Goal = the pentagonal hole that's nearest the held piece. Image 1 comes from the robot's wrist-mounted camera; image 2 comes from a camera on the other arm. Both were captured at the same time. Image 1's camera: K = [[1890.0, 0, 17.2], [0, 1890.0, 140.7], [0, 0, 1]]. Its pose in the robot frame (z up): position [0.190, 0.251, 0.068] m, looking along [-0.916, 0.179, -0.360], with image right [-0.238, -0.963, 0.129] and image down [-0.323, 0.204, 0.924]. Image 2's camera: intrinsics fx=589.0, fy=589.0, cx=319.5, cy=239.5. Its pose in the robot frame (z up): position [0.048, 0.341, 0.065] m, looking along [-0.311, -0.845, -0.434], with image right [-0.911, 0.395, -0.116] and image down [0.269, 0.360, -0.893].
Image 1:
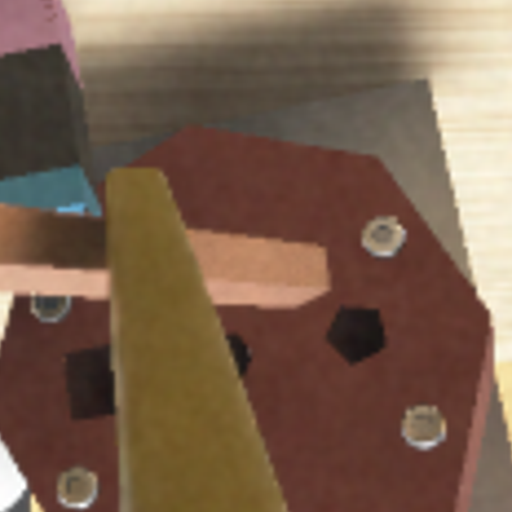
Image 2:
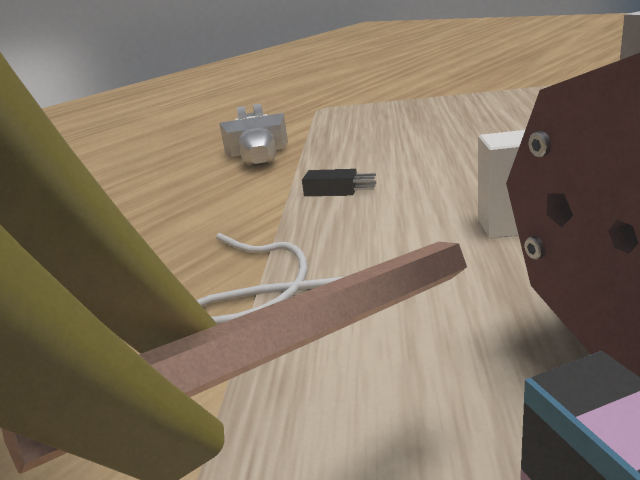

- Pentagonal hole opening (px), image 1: (356, 333)
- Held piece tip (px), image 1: (301, 272)
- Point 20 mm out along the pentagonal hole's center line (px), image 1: (343, 291)
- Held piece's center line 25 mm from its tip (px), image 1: (200, 262)
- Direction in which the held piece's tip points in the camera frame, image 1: [0.51, 0.09, 0.85]
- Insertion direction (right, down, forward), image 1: [0.24, 0.32, 0.92]
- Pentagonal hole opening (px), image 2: (558, 209)
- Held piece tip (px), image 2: (450, 258)
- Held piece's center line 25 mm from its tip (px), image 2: (354, 298)
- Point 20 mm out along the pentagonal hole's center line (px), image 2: (476, 235)
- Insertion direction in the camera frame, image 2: [0.91, -0.27, 0.31]
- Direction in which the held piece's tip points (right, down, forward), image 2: [0.74, -0.23, 0.63]
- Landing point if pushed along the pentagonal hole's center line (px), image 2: (572, 218)
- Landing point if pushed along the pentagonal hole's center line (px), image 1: (324, 333)

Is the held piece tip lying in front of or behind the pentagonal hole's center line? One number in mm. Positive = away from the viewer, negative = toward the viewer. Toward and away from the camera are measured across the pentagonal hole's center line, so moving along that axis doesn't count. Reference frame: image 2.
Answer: -2.8

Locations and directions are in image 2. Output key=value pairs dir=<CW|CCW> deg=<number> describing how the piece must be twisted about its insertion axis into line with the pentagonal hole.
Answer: dir=CCW deg=6

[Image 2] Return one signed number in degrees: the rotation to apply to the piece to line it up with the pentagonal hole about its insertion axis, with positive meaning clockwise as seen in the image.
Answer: -6

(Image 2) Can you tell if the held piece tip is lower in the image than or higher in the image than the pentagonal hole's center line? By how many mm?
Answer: 2.6 mm lower

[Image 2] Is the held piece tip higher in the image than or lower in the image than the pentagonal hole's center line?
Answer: Lower

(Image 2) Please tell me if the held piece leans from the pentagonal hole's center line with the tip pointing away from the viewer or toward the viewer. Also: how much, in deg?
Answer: 21 deg away

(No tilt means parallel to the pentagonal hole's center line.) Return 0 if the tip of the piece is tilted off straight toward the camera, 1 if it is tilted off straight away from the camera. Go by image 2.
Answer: 1

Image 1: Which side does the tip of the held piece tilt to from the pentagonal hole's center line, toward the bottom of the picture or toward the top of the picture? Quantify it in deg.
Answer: 11 deg up
